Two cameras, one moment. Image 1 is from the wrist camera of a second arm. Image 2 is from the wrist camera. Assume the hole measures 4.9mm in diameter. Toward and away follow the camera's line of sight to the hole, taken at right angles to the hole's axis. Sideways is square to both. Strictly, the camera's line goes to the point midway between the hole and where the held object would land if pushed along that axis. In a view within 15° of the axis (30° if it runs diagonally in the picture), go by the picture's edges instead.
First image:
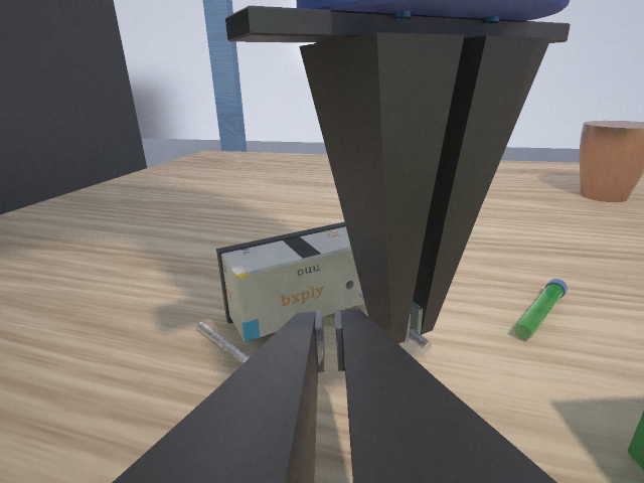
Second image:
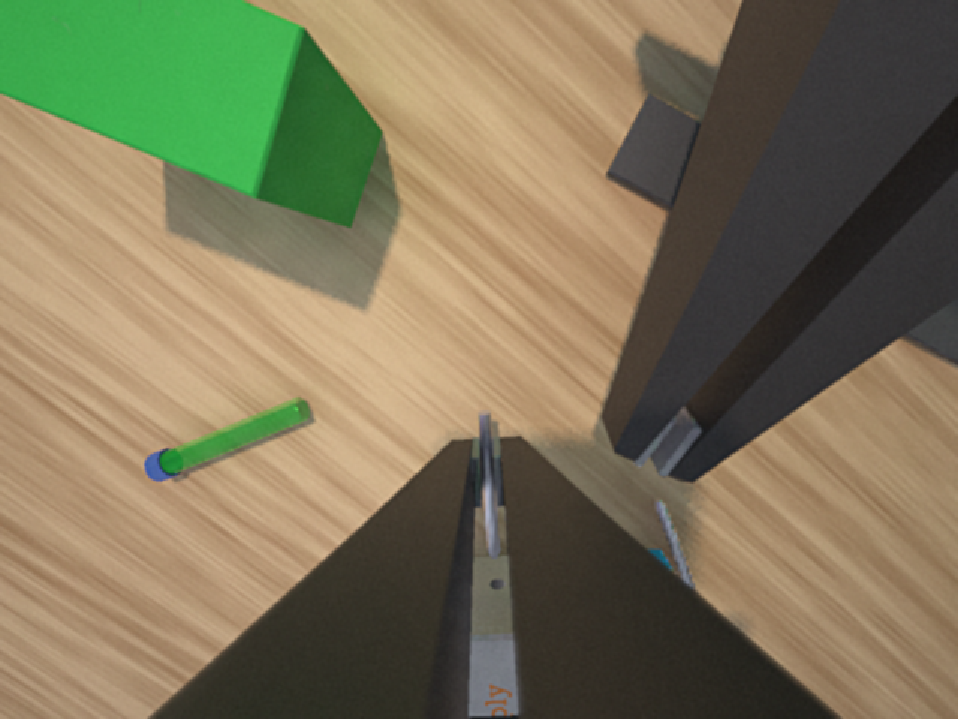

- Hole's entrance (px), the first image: [349, 284]
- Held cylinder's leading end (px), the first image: [360, 292]
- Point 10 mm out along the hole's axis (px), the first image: [360, 293]
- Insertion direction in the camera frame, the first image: [-0.47, -0.34, 0.82]
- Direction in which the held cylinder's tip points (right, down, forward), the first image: [-0.47, -0.34, 0.82]
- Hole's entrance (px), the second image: [497, 583]
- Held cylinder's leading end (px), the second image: [494, 556]
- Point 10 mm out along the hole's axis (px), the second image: [495, 555]
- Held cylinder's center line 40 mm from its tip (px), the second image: [485, 436]
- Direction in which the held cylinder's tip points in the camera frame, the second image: [0.07, 0.98, 0.20]
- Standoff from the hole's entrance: 9.8 mm
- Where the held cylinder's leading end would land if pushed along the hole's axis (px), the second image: [496, 584]
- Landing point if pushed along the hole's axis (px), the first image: [350, 284]
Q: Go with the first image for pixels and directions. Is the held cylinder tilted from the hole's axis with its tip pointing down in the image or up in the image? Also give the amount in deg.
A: 0°
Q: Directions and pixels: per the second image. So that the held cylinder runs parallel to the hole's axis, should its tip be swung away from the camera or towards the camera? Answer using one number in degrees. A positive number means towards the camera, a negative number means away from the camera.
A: 0
